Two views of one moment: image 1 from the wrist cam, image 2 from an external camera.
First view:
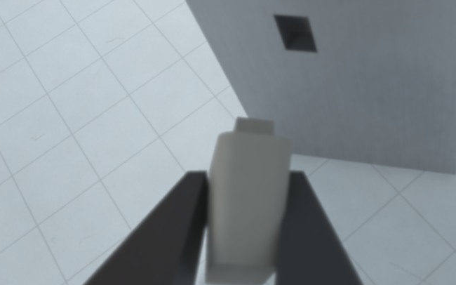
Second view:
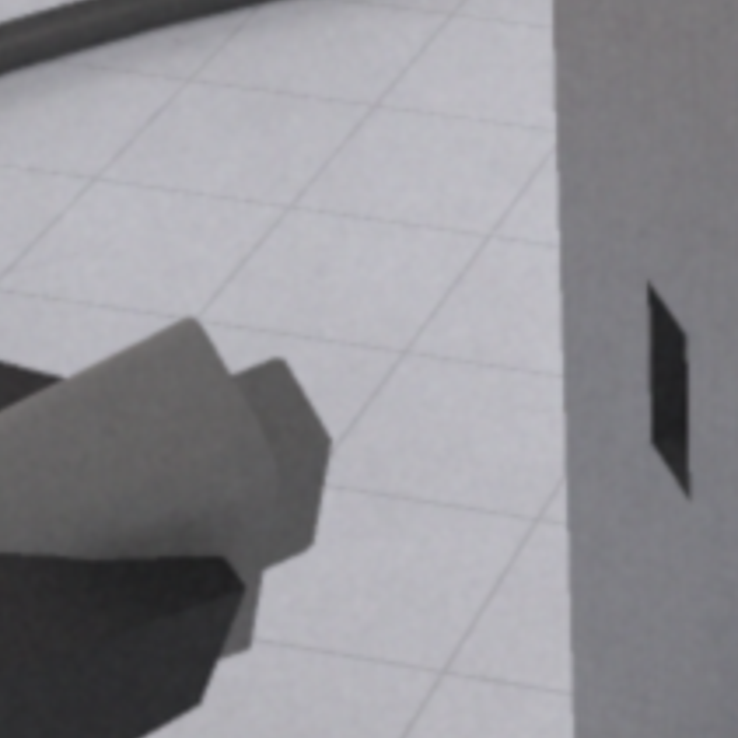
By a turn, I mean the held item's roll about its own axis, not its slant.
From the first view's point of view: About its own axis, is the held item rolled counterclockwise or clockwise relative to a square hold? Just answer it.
clockwise

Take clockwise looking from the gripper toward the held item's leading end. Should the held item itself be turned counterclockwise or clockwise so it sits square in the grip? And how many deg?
counterclockwise, 16°

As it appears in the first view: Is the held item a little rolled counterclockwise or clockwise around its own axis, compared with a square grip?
clockwise

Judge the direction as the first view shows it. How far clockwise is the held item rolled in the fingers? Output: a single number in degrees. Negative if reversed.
+16
